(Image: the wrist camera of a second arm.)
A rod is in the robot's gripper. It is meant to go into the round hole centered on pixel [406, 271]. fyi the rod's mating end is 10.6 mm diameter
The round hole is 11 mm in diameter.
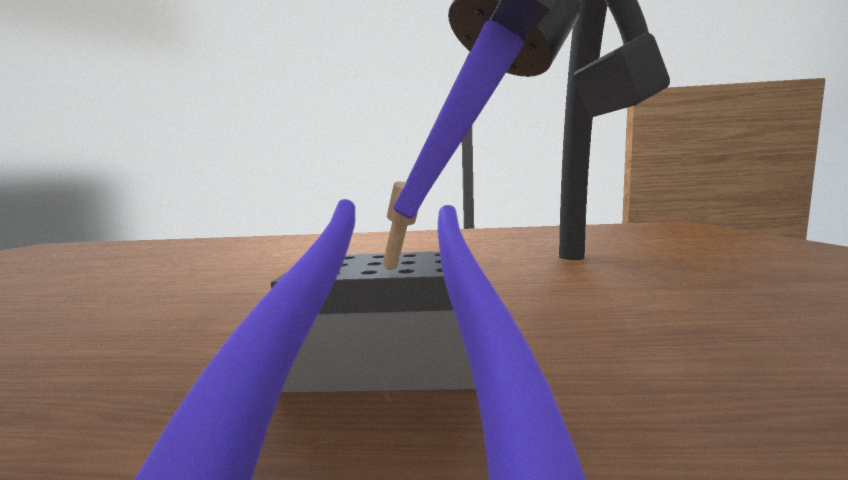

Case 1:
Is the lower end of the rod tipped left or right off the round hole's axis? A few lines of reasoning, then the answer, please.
Lower end at (389, 267)
30 mm back along its center line: (398, 228)
If it were straight, that would be at (387, 224)
The difference has a component of 11.4 px right
At about 1.48 px/mm, that's 11.4 / 1.48 = 7.7 mm
Its upper end leans asin(7.7 / 30) = 15° that way, so its lower end points left
Answer: left
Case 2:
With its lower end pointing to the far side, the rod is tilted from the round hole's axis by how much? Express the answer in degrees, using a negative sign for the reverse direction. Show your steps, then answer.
If it were straight, the rod would be seen about 76° from end-on
It's seen about 61° from end-on
Its upper end leans 76 - 61 = 15° to the near side, so its lower end points to the far side
Answer: 15
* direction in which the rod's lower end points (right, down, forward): [-0.23, 0.89, 0.39]
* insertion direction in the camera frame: [0.04, 0.99, 0.15]
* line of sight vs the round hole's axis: 76°
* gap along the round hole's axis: 5.1 mm
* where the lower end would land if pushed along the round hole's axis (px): (389, 274)
